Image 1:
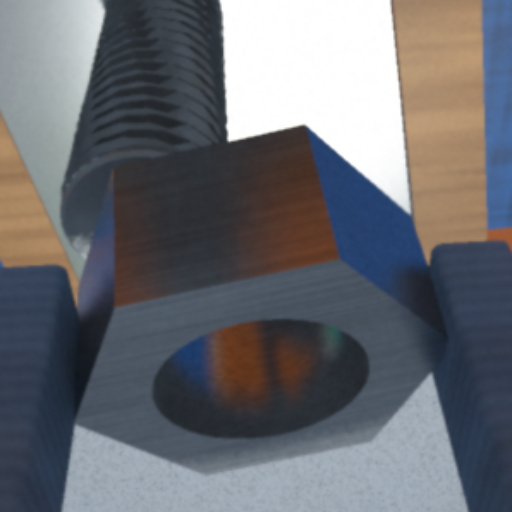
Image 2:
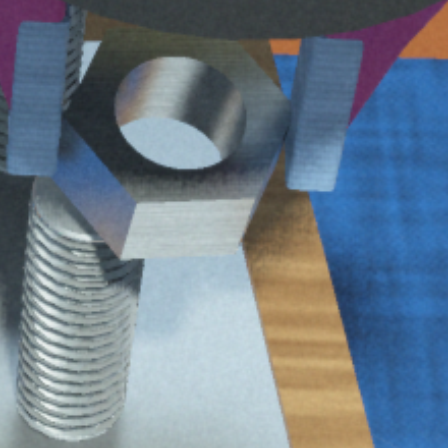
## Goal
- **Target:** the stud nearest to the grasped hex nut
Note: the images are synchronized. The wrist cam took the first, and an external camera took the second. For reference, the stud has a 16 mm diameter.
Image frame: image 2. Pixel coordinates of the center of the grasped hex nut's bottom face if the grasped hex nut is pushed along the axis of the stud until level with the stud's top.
[159, 195]
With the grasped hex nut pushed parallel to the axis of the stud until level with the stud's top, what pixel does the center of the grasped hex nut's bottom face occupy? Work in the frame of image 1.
[240, 216]
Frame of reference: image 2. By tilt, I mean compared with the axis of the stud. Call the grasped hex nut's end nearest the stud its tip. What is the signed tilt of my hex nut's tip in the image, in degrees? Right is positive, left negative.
-5°
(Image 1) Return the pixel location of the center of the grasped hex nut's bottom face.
[241, 249]
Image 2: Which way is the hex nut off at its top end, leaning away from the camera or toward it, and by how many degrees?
Toward the camera, 8°
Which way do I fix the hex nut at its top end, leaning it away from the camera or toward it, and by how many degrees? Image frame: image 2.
Away from the camera, 8°
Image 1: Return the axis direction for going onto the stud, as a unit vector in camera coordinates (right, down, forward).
[-0.04, -0.63, 0.77]
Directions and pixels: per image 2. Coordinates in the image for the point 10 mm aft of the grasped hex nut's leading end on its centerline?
[175, 128]
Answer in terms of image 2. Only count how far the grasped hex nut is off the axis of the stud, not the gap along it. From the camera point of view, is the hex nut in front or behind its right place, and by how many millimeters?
Behind, 1 mm
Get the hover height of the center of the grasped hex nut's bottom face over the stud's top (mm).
5
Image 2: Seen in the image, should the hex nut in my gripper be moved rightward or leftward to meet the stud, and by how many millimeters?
Leftward, 9 mm
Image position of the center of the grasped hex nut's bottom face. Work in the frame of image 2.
[162, 171]
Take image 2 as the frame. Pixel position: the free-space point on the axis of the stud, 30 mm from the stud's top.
[108, 27]
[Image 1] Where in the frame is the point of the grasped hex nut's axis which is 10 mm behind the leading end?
[256, 345]
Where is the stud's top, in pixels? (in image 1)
[144, 222]
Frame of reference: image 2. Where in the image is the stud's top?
[91, 192]
